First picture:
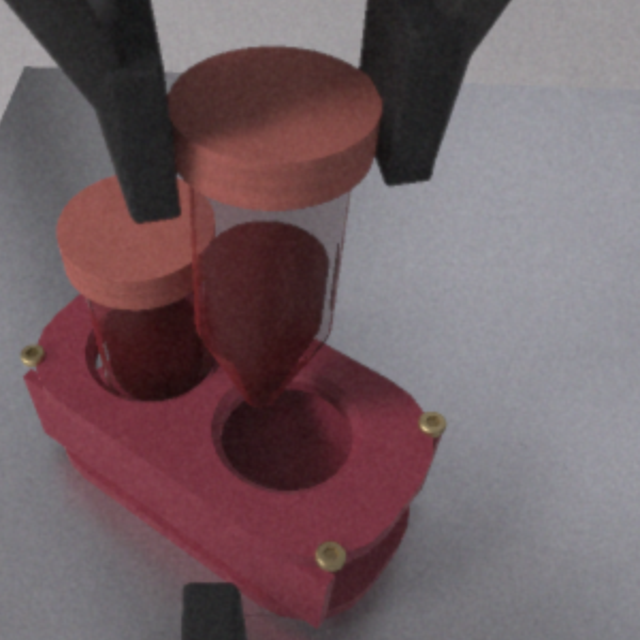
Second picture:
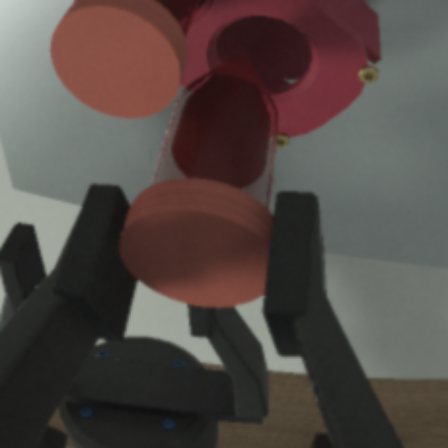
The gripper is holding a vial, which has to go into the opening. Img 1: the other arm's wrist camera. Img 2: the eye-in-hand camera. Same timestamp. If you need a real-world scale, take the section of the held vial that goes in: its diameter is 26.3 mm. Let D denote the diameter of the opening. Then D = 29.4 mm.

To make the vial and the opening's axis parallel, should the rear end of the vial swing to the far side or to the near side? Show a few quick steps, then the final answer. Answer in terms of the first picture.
Tip at (259, 396)
50 mm back along its center line: (268, 203)
If it were straight, that would be at (263, 215)
The difference has a component of 13.1 px to the far side
At about 4.13 px/mm, that's 13.1 / 4.13 = 3.2 mm
Its rear end leans asin(3.2 / 50) = 4° that way, so its tip points to the near side
Final answer: near side
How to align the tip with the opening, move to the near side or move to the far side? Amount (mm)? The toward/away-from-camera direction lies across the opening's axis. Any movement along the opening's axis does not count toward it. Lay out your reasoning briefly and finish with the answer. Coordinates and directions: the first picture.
The first picture: tip at (259, 396), opening at (286, 428)
The second picture: tip at (238, 64), opening at (262, 61)
Let g be the gap along the axis, d the offset away from the first picture's camera, and s the offset to the right in the first picture
s ≈ -6.1 mm
In the first picture it looks 6.4 mm out along the axis: 0.56 g + 0.83 d + 0.03 s = 6.4
In the second picture it looks 2.0 mm out along the axis: 0.62 g - 0.79 d - 0.04 s = 2.0
Solving: g = 7.0 mm, d = 3.2 mm
Final answer: 3.2 mm to the near side
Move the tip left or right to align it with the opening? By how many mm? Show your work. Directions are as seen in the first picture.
Tip at (259, 396), opening at (286, 428)
Gap along the axis ≈ 7.1 mm
Pushed straight in, it lands at (259, 414)
Its miss has a component of 27.7 px left
Scale that way ≈ 4.52 px/mm
Offset = 27.7 / 4.52 = 6.1 mm
Final answer: 6.1 mm right
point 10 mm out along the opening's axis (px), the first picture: (288, 401)
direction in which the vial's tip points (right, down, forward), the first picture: [0.02, 0.61, 0.79]
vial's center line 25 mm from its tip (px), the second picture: (226, 121)
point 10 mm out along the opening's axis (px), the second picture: (257, 83)
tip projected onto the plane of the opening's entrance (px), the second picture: (242, 49)
